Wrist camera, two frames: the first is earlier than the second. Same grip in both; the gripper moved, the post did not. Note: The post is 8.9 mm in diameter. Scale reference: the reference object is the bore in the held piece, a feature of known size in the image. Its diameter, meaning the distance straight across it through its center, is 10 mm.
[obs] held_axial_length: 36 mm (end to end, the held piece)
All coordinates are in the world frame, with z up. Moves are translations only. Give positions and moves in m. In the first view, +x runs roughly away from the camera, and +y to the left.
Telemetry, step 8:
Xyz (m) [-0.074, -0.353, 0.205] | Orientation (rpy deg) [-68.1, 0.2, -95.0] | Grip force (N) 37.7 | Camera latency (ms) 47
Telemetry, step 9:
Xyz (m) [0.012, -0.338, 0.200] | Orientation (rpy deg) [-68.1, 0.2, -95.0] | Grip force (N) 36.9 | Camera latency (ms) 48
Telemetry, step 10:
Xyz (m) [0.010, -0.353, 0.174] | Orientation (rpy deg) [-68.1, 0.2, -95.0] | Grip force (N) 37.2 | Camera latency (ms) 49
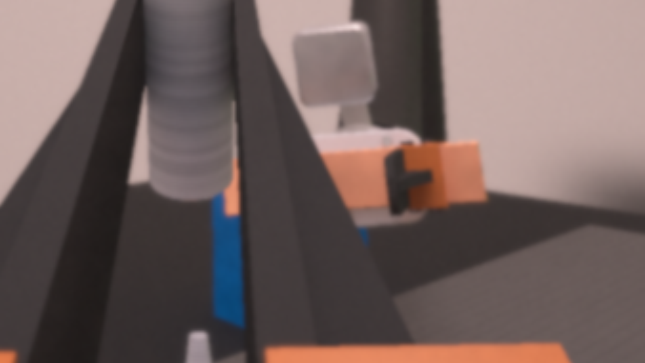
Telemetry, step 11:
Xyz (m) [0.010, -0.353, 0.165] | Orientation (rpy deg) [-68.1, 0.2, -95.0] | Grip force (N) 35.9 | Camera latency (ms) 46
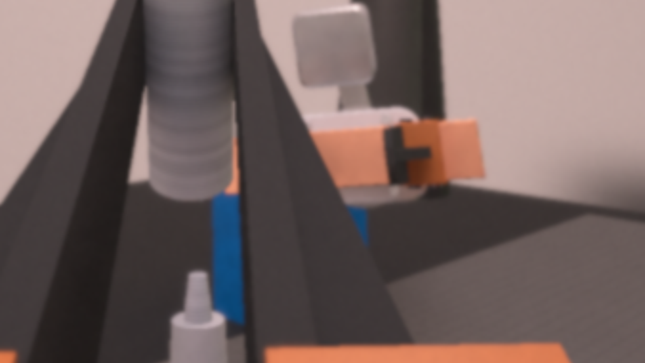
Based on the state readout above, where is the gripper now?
[0.010, -0.353, 0.165]
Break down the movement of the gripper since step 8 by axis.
[0.084, 0.000, -0.040]
